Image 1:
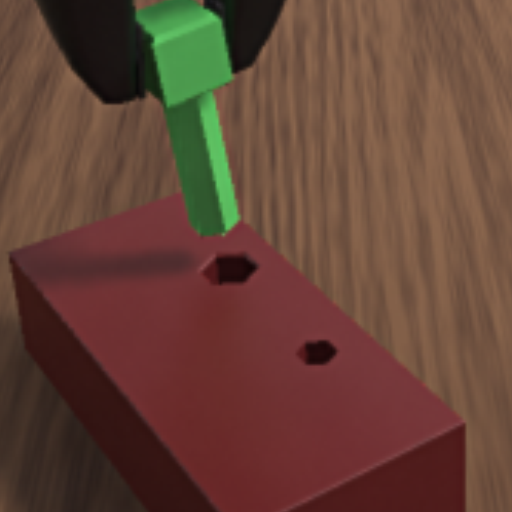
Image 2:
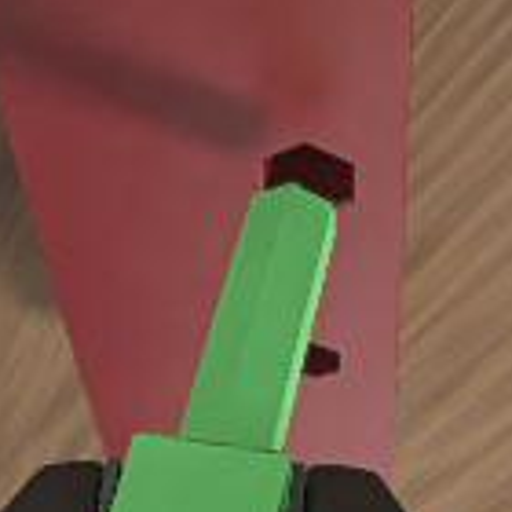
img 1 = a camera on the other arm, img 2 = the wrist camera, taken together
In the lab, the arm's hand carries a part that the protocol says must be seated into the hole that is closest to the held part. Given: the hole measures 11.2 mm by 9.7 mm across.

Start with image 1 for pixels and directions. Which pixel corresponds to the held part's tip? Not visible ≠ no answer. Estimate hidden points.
x=215, y=223
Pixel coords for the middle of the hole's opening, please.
x=229, y=268
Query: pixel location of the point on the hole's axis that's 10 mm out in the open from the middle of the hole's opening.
x=225, y=225
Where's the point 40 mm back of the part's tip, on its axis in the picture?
x=176, y=49
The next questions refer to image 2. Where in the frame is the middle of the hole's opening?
x=306, y=182
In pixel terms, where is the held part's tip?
x=294, y=213
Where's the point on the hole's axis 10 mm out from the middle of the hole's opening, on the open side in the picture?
x=297, y=248
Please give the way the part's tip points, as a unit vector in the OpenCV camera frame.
[0.17, -0.87, 0.46]
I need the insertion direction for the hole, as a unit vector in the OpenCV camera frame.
[0.06, -0.88, 0.47]
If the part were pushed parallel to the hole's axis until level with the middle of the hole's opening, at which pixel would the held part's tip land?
x=302, y=157
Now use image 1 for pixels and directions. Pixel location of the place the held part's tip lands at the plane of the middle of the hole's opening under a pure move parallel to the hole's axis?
x=218, y=259
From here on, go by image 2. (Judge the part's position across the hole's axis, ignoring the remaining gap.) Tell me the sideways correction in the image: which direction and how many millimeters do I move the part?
Right, 1 mm
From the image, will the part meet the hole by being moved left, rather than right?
No
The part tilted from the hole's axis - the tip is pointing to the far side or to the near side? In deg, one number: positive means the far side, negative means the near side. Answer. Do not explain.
-1
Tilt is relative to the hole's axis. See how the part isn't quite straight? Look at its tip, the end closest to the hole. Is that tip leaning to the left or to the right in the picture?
Right
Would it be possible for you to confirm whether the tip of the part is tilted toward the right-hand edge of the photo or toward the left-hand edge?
It is tilted toward the right-hand edge.
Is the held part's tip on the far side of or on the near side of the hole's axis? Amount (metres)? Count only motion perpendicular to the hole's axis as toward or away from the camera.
Near side, 0.004 m
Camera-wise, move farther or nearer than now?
Farther
